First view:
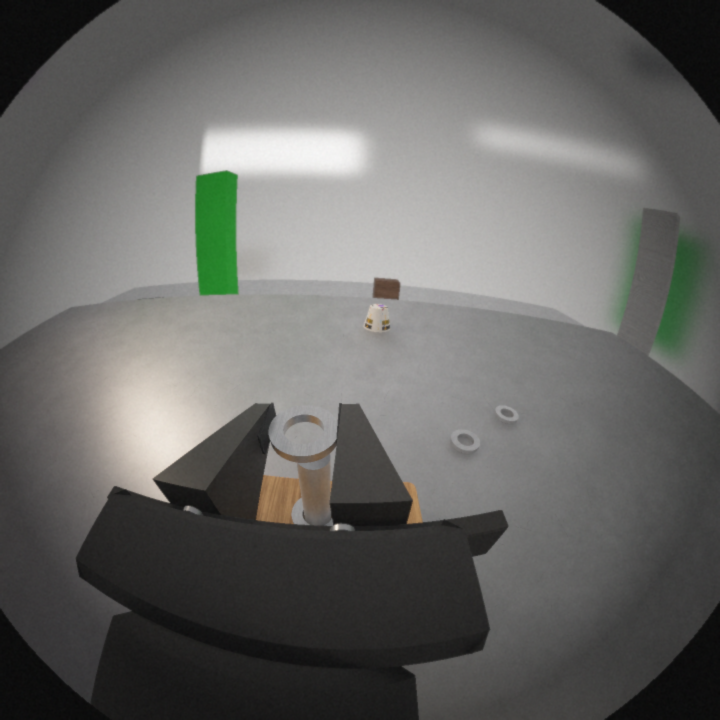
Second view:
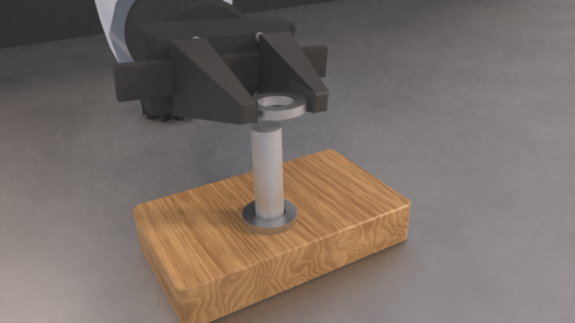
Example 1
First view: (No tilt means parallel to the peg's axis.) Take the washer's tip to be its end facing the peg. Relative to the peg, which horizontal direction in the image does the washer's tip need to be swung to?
Left
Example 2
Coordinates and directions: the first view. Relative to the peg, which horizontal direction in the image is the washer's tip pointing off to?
Right
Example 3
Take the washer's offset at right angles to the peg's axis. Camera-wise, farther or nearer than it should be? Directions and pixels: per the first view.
Farther
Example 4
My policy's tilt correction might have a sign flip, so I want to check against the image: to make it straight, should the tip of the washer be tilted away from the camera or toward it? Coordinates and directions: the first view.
The tip should be tilted toward the camera.
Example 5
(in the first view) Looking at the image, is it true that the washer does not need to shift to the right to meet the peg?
No
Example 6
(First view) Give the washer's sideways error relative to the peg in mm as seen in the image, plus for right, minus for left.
-2.9 mm
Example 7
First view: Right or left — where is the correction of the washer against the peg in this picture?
Right
